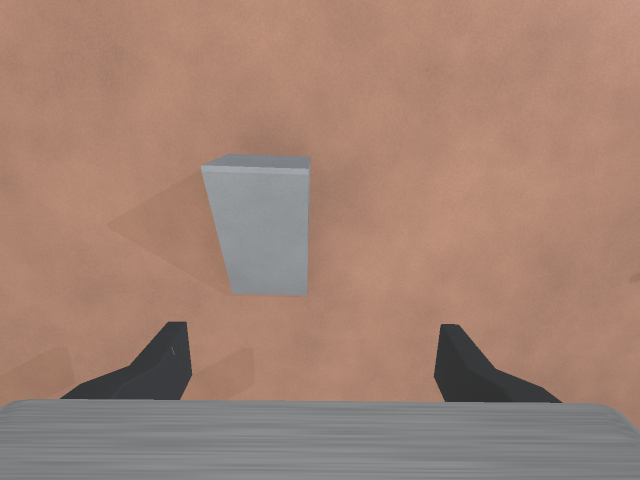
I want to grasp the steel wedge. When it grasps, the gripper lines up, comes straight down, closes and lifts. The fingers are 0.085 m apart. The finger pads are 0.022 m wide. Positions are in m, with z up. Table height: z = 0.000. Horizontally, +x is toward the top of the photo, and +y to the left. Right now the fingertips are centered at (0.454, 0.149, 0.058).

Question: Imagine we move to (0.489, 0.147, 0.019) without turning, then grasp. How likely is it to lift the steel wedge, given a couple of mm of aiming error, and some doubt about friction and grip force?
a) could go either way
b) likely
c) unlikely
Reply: b

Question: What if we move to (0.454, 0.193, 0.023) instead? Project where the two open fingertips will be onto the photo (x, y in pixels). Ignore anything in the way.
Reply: (112, 301) and (309, 303)

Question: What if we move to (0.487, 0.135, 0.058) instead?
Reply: (220, 257) and (489, 260)

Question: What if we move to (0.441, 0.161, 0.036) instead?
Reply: (179, 344) and (386, 346)
